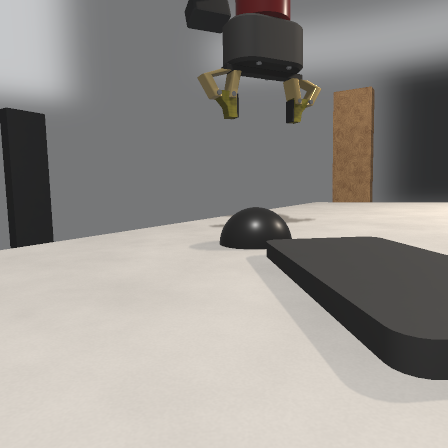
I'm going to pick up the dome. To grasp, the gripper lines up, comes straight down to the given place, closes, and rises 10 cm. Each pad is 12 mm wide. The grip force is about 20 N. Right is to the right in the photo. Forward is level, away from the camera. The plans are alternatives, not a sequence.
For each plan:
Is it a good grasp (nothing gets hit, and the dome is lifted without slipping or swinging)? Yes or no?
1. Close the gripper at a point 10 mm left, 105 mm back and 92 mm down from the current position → No
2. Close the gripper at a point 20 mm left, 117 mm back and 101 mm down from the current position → No
